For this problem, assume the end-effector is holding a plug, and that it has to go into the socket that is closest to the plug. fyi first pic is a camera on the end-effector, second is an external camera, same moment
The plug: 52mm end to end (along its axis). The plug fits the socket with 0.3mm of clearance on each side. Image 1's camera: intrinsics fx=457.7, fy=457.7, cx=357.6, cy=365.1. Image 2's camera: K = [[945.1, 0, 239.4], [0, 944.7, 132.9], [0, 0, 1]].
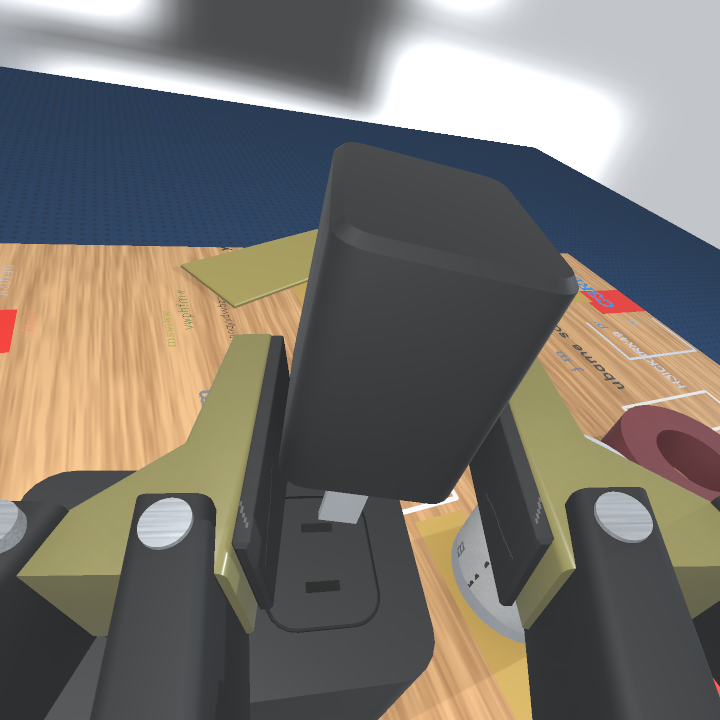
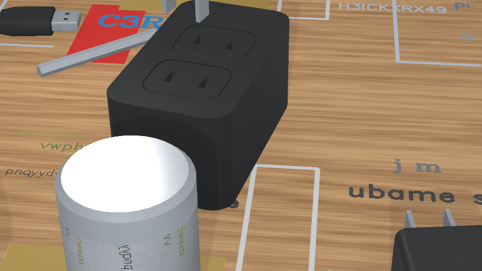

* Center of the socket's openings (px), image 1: (319,555)
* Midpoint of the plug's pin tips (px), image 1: (337,486)
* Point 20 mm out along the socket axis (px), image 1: (338,502)
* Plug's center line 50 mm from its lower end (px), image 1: (436,214)
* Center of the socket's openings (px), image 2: (187,79)
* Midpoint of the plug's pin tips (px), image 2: (186,14)
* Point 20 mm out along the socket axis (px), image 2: (184,28)
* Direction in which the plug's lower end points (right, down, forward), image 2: [0.01, 0.81, 0.59]
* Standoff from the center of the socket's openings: 25 mm
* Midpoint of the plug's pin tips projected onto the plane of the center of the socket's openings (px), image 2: (188,77)
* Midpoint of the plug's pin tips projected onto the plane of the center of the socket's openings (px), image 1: (314,555)
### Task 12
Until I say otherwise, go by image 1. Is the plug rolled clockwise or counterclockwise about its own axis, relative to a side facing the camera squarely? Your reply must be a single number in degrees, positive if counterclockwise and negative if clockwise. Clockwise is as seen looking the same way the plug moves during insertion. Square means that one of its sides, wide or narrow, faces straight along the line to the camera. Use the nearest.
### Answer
16
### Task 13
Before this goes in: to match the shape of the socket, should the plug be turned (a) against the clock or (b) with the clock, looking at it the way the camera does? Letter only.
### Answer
a
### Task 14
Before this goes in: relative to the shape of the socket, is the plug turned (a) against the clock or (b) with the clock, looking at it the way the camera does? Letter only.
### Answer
b
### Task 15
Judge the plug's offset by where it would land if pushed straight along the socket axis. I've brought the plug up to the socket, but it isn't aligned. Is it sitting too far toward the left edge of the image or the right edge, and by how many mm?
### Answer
The left edge, 1 mm
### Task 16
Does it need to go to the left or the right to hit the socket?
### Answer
right
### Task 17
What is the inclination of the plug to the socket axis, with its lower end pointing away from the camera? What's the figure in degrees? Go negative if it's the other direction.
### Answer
-1
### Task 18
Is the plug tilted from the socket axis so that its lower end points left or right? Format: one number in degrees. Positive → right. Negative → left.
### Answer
-1
